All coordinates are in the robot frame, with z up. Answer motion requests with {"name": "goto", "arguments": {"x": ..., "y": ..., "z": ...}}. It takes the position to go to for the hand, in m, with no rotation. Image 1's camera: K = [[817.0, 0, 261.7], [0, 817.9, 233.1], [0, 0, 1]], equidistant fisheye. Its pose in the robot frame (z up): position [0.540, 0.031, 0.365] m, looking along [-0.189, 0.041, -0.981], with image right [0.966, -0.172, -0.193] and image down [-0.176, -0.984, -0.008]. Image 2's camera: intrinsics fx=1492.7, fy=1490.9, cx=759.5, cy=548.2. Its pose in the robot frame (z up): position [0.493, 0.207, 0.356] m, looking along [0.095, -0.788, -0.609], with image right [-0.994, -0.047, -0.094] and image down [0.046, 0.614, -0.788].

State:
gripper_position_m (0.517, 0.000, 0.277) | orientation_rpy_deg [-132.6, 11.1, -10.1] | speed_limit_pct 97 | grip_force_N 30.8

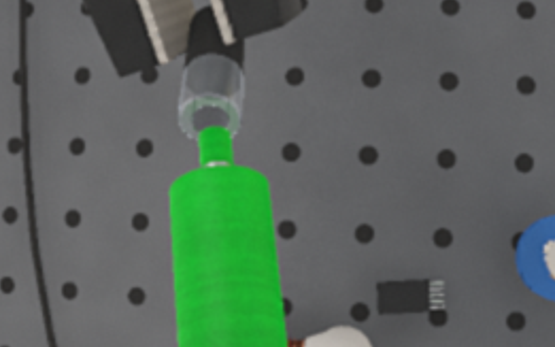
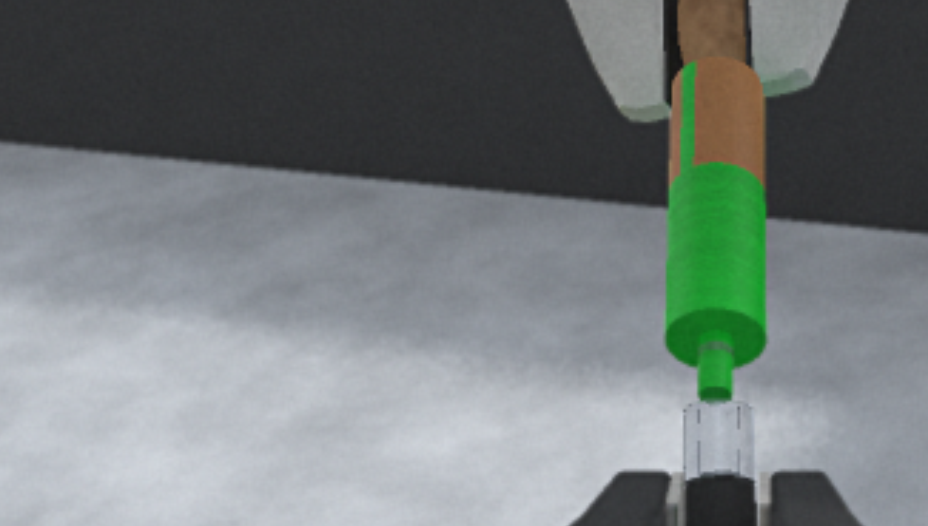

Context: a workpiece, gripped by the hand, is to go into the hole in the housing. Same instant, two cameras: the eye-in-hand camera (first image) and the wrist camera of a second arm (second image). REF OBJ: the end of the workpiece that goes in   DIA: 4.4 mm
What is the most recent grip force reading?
30.8 N
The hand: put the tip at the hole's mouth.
{"name": "goto", "arguments": {"x": 0.517, "y": 0.002, "z": 0.276}}
